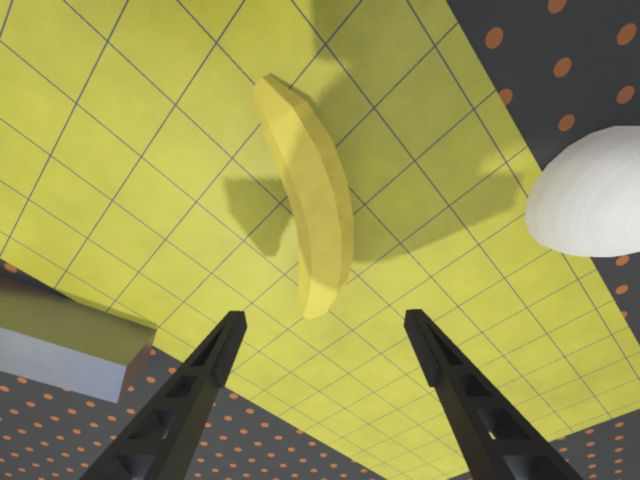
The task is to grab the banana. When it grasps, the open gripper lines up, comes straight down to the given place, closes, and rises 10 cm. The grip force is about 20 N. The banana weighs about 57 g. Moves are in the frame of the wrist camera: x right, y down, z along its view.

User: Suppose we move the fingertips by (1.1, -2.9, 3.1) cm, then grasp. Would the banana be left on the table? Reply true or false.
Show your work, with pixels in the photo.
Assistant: Open fingertips: (282, 252) and (404, 250)
Their height above the table: 0.6 cm
Way in: clear.
The fingers overlap it by 2.0 cm from their tips.
Width at the pads: 2.9 cm
Once gripped, the pads press on it head-on.
Weight: about 57 g
Center of mass: (316, 223), 1.9 cm horizontally from the middle of where it's gripped
The pads can hold that.
Answer: false
